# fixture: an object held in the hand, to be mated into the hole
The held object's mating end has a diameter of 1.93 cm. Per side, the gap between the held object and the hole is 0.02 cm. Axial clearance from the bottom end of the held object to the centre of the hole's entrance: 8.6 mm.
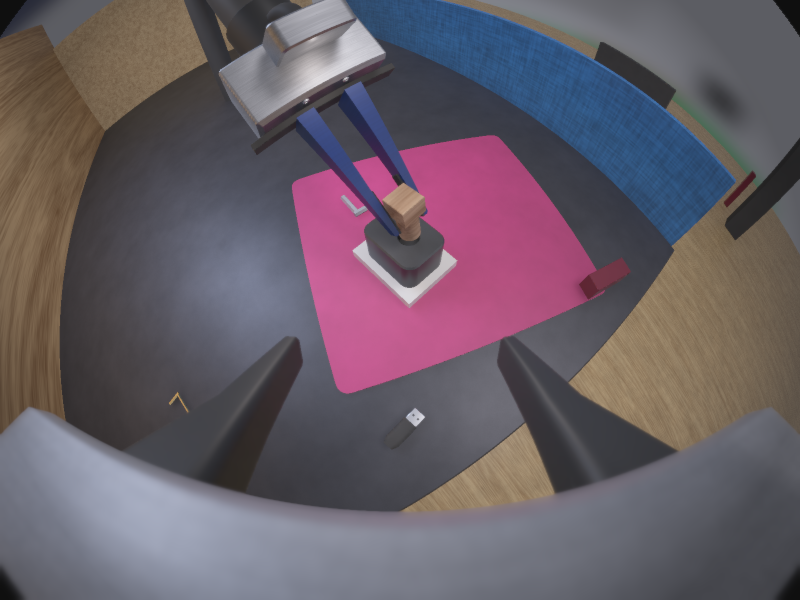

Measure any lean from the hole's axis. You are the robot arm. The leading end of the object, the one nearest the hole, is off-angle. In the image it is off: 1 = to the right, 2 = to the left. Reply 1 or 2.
1
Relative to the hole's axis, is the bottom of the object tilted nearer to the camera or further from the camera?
further
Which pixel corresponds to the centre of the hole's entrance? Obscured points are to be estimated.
(408, 236)
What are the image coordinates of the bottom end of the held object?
(409, 231)
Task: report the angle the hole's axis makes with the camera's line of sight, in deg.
36 degrees
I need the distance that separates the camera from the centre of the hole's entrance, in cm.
27.1 cm
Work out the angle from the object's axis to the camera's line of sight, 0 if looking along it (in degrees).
33 degrees
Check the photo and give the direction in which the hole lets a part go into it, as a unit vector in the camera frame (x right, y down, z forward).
[0.03, 0.40, 0.92]
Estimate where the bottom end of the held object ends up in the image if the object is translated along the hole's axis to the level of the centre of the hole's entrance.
(409, 237)
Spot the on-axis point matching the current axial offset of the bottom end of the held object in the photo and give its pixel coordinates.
(408, 230)
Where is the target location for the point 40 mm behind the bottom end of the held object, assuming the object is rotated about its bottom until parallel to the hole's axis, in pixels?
(409, 201)
